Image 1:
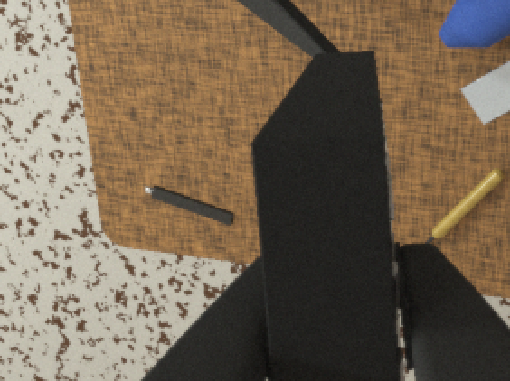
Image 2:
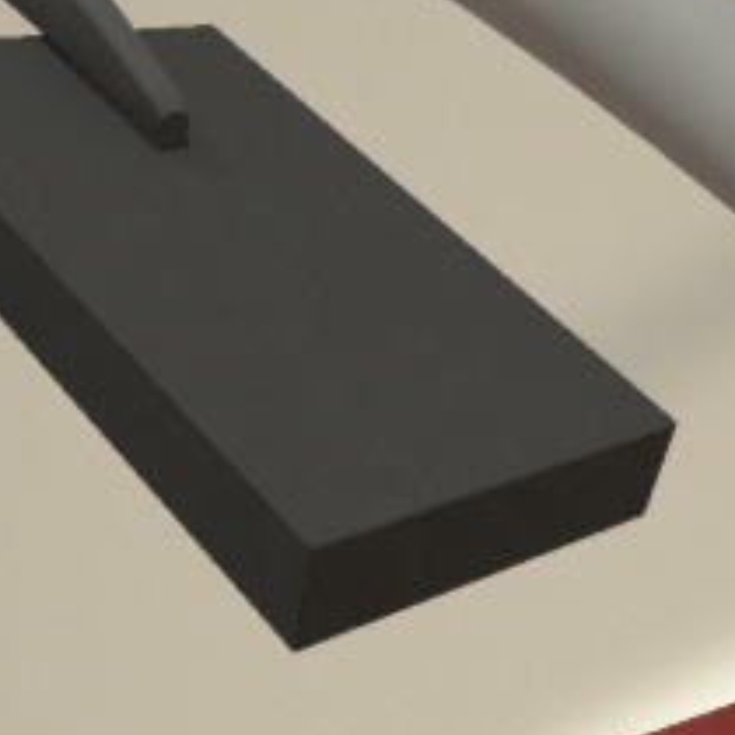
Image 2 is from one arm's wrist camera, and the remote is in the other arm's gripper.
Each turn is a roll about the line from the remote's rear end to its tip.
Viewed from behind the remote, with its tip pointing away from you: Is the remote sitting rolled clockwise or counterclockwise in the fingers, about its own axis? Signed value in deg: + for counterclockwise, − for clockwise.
0
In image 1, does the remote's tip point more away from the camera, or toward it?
away
